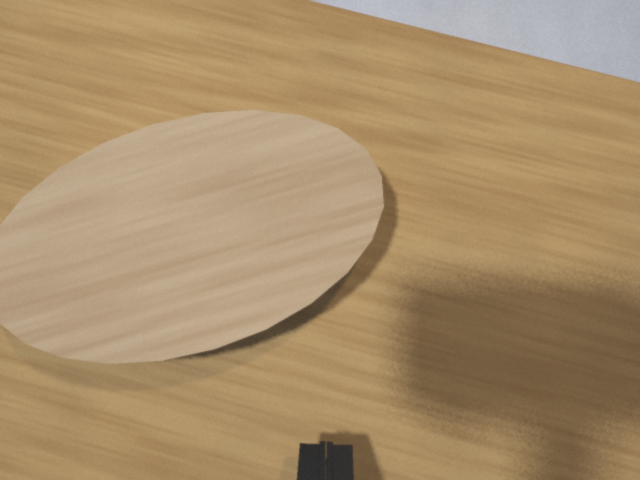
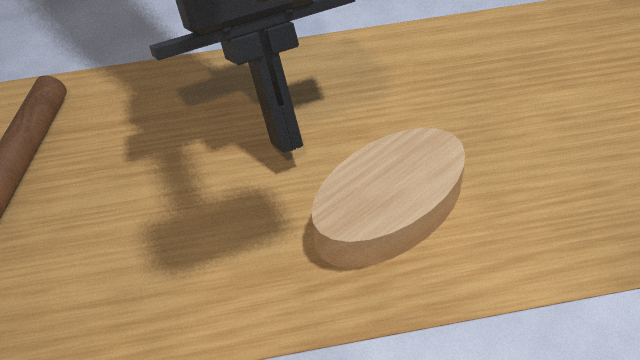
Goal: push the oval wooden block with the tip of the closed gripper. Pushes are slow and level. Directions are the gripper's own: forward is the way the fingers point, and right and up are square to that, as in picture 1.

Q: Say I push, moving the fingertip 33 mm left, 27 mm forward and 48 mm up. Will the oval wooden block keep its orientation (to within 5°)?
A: Yes
